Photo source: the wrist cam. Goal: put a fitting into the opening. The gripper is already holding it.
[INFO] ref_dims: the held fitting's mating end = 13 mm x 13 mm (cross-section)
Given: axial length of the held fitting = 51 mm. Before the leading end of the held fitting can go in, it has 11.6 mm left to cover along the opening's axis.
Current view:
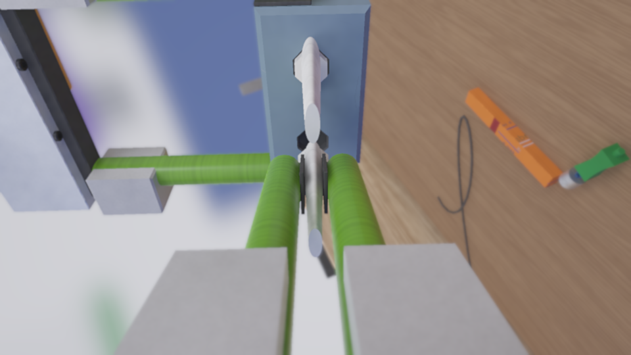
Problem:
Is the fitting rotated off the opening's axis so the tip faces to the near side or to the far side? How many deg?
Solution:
0°
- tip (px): [313, 156]
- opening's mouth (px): [312, 142]
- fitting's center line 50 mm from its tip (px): [315, 242]
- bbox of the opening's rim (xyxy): [298, 129, 327, 154]
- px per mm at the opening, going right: 2.1
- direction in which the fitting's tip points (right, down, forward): [-0.02, -0.62, 0.78]
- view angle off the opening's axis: 33°
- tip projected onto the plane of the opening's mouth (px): [312, 142]
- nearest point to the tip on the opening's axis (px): [313, 156]
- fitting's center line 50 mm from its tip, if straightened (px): [315, 242]
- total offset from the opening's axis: 0.0 mm
